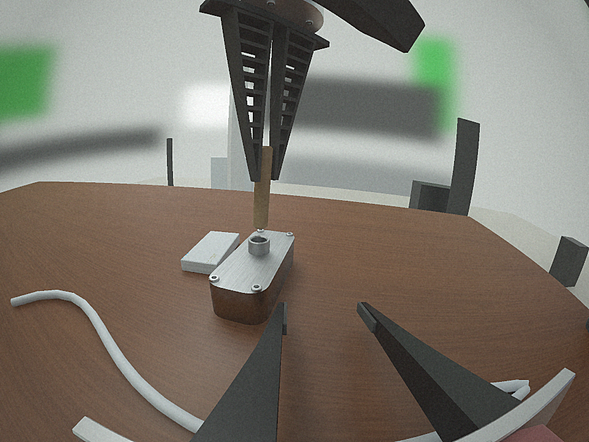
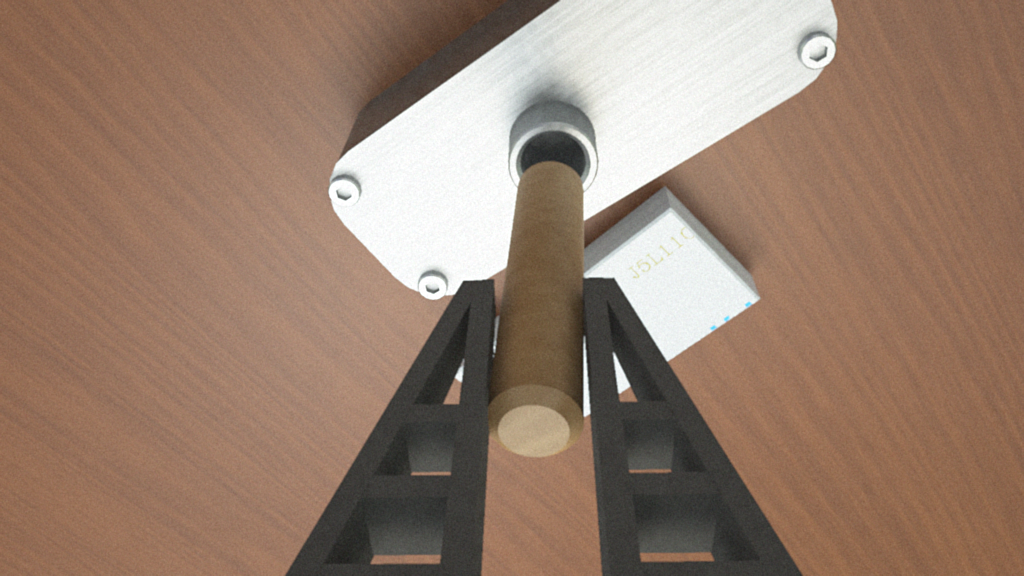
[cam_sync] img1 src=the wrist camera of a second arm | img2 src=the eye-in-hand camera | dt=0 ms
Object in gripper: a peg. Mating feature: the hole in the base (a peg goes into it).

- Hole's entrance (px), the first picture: (258, 238)
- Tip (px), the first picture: (260, 227)
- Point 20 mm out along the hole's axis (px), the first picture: (259, 212)
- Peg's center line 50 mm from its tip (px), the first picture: (264, 156)
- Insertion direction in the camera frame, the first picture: [-0.05, 0.95, 0.30]
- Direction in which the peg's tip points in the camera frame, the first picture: [-0.08, 0.96, 0.27]
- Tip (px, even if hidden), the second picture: (550, 187)
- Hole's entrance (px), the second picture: (553, 165)
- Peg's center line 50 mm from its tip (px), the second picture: (536, 389)
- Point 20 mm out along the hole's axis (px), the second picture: (555, 223)
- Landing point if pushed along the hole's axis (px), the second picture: (549, 163)
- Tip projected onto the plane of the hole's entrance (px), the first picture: (259, 238)
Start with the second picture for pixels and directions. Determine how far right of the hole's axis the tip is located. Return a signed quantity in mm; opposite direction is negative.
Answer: -1
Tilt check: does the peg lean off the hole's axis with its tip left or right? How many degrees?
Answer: Right, 2.8°
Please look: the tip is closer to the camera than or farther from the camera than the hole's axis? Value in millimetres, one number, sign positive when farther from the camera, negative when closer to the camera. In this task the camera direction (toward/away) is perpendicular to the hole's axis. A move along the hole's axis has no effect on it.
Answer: 0
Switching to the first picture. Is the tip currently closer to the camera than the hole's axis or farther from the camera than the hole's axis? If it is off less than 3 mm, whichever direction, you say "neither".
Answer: neither
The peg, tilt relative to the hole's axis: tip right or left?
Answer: Left
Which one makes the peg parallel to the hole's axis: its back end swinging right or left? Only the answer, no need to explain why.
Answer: Left
